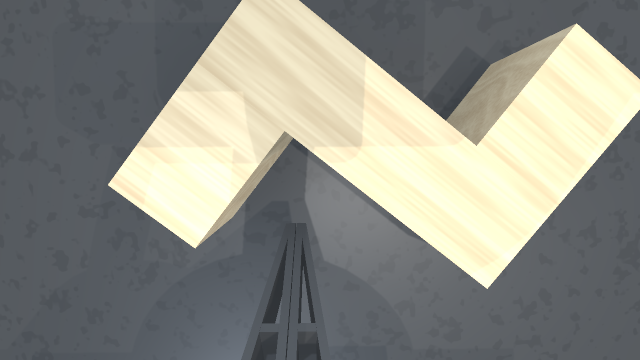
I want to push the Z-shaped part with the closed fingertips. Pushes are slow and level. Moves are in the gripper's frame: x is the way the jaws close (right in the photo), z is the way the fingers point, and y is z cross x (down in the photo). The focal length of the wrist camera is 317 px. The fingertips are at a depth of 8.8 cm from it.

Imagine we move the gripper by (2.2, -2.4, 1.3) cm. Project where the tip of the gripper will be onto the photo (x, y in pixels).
(376, 135)

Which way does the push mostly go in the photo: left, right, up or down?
up

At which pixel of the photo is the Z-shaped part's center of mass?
(368, 140)

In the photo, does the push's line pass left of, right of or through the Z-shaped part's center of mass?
Through it

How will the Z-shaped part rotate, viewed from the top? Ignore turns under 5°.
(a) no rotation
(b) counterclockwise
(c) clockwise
a
